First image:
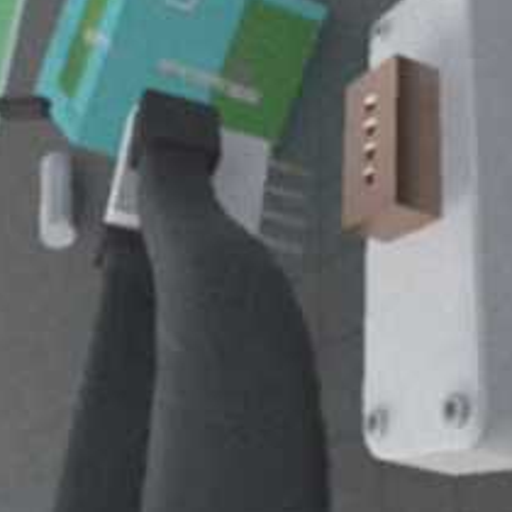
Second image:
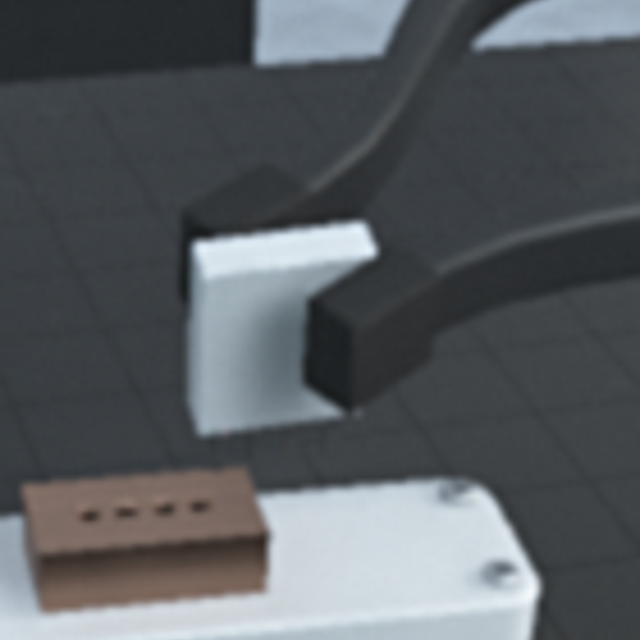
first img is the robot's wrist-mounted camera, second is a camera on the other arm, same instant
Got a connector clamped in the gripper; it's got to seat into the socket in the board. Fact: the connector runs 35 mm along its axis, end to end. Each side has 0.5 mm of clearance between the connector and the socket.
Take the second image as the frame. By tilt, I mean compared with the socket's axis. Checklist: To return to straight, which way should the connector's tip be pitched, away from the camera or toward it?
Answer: The tip should be pitched 11° toward the camera.
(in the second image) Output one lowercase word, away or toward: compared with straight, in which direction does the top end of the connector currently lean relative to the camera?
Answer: toward
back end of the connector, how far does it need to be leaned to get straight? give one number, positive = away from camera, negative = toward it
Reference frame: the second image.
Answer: +11°
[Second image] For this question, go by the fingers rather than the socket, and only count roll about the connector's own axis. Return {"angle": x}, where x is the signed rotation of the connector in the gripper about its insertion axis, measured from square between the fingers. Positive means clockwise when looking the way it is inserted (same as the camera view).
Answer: {"angle": 31}
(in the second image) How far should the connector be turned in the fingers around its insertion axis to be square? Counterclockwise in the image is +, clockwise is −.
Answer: 31°
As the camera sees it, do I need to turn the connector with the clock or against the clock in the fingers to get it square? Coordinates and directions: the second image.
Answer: against
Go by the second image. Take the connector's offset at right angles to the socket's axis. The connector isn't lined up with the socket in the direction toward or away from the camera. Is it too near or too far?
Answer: Too near
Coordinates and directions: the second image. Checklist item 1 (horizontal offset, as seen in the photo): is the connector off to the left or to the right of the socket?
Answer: Right
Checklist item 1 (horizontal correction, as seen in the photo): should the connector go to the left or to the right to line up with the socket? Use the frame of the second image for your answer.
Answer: Left
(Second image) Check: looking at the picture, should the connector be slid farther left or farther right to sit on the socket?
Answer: Farther left
